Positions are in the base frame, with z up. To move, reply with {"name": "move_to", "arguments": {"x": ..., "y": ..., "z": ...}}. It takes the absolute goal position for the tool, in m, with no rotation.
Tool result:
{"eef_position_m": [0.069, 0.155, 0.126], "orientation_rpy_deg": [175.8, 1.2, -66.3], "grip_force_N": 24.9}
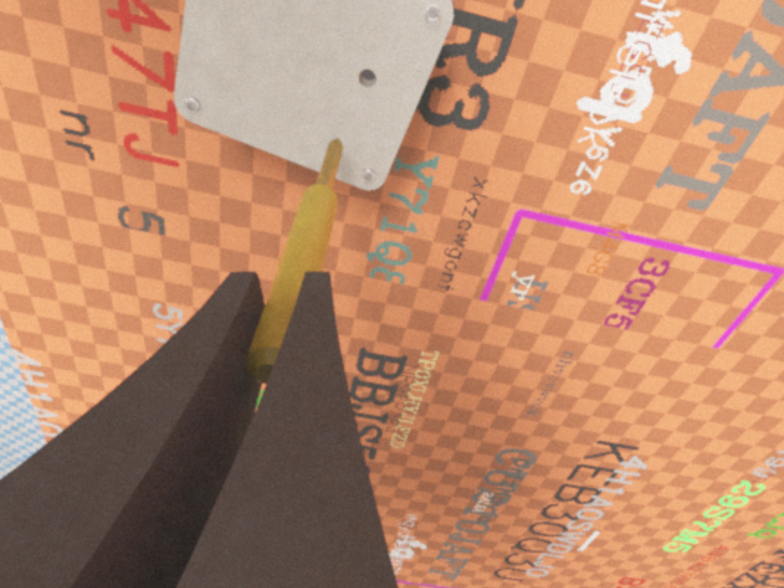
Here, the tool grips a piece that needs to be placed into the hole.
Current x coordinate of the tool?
0.069 m

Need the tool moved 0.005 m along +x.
{"name": "move_to", "arguments": {"x": 0.074, "y": 0.155, "z": 0.126}}
